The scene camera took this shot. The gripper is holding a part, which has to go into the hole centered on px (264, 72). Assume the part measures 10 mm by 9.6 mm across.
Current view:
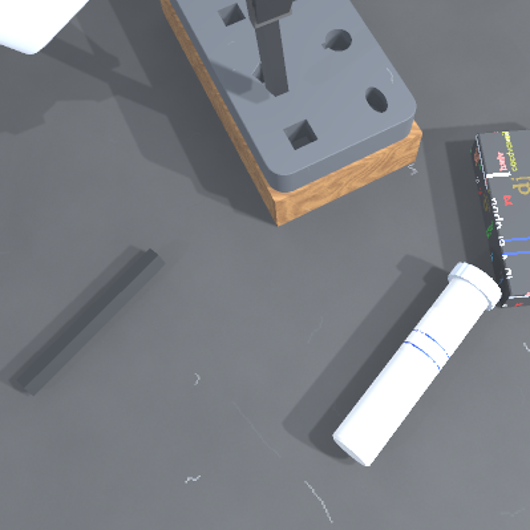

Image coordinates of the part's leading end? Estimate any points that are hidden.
[278, 86]

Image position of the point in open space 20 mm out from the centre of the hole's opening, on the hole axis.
[262, 47]

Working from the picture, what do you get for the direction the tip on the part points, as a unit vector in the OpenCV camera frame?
[0.07, 0.51, 0.86]

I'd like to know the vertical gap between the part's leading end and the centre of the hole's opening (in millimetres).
11.8 mm

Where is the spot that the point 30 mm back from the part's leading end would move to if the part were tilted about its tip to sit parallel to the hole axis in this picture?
[275, 47]

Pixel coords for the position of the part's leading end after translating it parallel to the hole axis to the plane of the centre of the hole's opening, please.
[278, 100]

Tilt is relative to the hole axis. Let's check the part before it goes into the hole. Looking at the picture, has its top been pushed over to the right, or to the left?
Left

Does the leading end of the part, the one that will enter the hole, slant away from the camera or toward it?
toward

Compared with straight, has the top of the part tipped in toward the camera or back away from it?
It has tipped 4.6 degrees back away from the camera.

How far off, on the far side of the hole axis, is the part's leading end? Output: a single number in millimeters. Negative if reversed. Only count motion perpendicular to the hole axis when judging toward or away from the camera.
-14.9

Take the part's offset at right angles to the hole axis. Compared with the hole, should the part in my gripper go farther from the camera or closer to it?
It should go farther from the camera.

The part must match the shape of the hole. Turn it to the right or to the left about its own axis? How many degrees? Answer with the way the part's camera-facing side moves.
right, 3.0°

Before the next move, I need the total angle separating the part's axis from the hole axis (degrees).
5.5°
